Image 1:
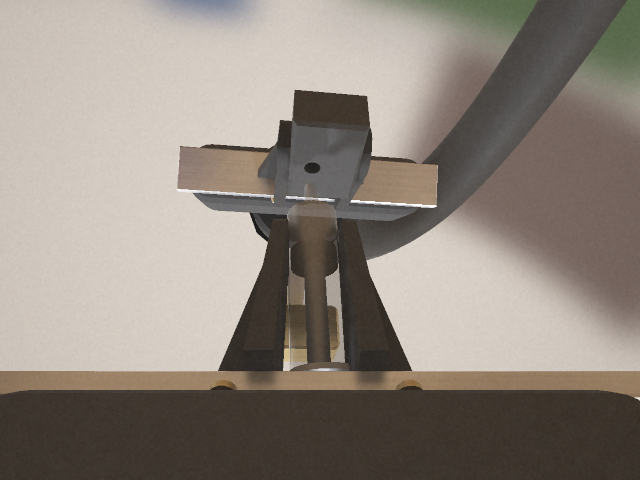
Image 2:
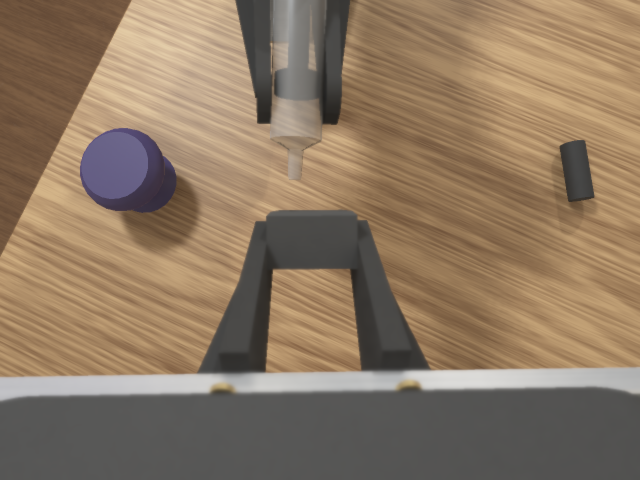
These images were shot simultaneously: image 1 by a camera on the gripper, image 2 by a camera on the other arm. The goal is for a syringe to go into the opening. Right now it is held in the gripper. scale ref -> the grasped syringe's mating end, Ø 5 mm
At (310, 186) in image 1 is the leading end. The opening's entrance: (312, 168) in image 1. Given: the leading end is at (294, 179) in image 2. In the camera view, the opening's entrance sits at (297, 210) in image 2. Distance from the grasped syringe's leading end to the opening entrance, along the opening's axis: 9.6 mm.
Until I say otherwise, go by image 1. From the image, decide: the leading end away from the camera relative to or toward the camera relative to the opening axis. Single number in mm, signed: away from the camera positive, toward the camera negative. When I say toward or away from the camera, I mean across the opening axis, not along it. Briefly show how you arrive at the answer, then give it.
Image 1: leading end at (310, 186), opening at (312, 168)
Image 2: leading end at (294, 179), opening at (297, 210)
Let g be the gap along the axis, d the offset away from image 1's camera, and s the offset to the right in image 1
s ≈ -0.6 mm
In image 1 it looks 6.3 mm out along the axis: 0.74 g + 0.67 d = 6.3
In image 2 it looks 9.6 mm out along the axis: 1.0 g - 0.01 d = 9.6
Solving: g = 9.6 mm, d = -1.2 mm
Answer: -1.2

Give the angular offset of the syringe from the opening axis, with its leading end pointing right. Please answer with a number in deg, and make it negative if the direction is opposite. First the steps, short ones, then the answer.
Leading end at (310, 186)
50 mm back along its center line: (317, 322)
If it were straight, that would be at (309, 322)
The difference has a component of 7.3 px right
At about 3.51 px/mm, that's 7.3 / 3.51 = 2.1 mm
Its back end leans asin(2.1 / 50) = 2° that way, so its leading end points left
Answer: -2
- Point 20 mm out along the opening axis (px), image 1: (312, 212)
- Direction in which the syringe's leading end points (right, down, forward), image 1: [-0.05, -0.84, 0.54]
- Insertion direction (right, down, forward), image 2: [0.01, 1.00, 0.08]
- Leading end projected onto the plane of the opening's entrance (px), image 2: (295, 210)
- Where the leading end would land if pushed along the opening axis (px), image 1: (310, 165)

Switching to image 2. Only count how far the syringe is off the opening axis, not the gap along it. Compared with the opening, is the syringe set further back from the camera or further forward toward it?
Further back
